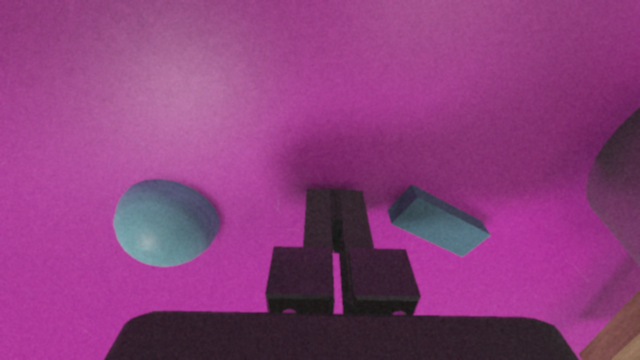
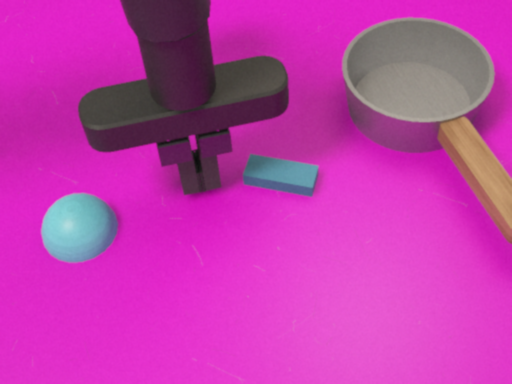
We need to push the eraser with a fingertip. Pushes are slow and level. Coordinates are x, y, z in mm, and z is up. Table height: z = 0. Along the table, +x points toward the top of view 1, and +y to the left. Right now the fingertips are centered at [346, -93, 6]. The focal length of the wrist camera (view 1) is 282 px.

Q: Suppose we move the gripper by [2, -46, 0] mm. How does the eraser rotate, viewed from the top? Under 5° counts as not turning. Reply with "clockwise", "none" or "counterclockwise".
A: clockwise

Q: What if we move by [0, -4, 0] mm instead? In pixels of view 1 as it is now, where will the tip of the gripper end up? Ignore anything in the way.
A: [340, 205]
